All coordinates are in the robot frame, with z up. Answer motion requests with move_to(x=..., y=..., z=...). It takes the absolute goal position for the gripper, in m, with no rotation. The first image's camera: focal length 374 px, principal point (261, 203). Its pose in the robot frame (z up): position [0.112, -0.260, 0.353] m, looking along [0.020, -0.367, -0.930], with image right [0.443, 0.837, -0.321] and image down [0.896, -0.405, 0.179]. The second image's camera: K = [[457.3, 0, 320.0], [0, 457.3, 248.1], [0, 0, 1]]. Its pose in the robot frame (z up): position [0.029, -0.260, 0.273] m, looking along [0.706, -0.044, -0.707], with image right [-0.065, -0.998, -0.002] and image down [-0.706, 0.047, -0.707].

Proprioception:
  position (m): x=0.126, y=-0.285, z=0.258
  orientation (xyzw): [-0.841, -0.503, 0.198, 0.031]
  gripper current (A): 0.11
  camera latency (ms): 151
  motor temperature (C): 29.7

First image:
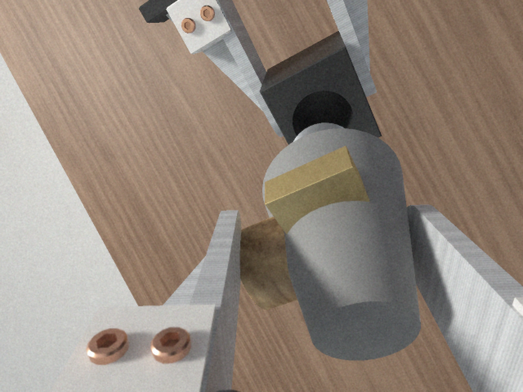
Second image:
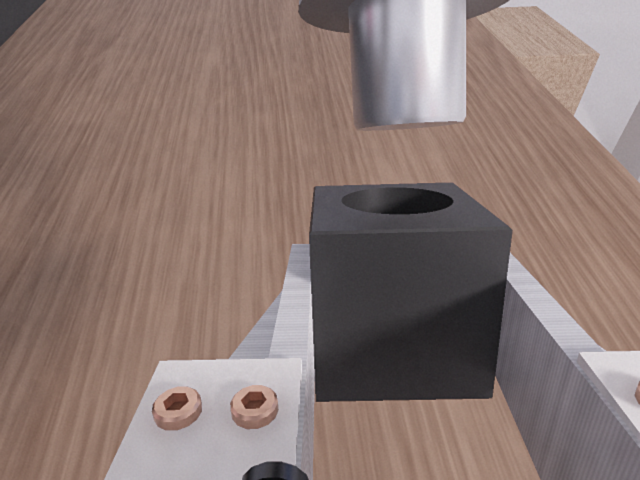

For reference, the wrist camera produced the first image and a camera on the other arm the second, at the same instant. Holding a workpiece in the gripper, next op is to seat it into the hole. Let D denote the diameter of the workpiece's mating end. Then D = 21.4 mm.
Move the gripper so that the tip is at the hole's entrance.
move_to(x=0.116, y=-0.282, z=0.248)
